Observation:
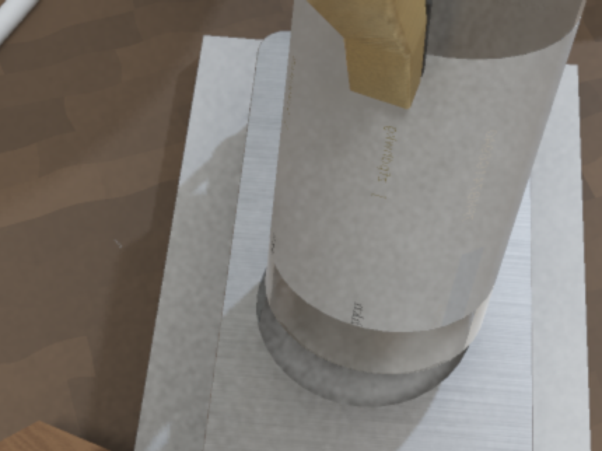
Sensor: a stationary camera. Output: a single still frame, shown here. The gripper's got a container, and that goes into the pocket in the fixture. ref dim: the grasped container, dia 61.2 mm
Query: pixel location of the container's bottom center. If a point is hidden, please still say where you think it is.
(374, 294)
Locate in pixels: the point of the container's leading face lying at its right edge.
(475, 312)
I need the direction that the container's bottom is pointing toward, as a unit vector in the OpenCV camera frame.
[-0.10, 0.67, 0.73]
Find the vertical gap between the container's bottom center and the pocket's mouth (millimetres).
8.2
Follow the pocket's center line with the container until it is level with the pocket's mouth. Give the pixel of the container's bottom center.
(372, 308)
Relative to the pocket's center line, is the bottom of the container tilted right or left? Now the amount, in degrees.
2.3 degrees left
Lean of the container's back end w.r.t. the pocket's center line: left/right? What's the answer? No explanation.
Right
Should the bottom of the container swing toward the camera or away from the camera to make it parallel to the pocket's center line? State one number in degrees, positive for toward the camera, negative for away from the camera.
-16.3
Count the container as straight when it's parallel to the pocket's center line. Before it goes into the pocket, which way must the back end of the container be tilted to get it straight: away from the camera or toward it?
The back end must be tilted 16.3° toward the camera.
